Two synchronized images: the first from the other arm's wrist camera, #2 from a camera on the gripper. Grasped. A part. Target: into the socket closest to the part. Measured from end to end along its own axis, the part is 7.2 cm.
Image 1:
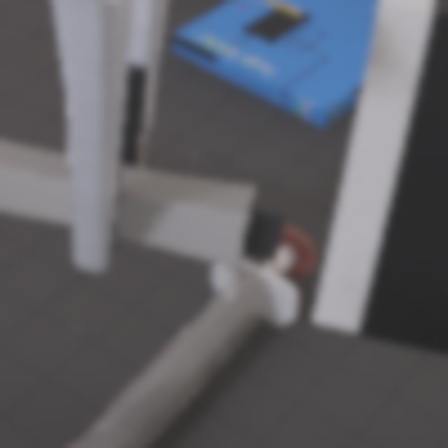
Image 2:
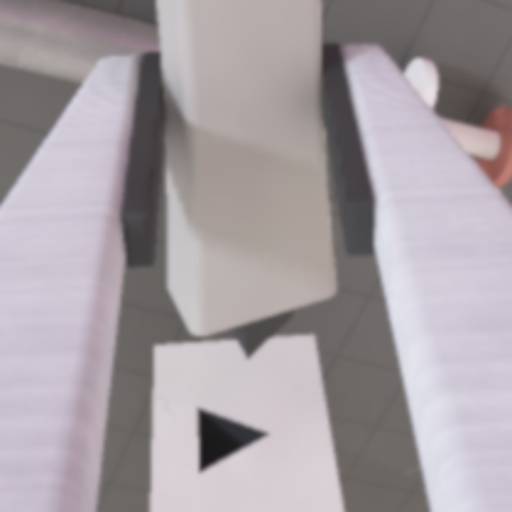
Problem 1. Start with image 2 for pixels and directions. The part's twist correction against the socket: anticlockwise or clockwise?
The twist correction is clockwise.

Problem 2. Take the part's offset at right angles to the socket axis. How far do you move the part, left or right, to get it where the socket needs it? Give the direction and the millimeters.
4.0 mm left

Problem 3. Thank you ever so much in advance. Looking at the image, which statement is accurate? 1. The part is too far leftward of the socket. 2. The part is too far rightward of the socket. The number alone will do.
2

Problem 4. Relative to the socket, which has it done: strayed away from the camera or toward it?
away

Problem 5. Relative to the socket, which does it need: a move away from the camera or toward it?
toward
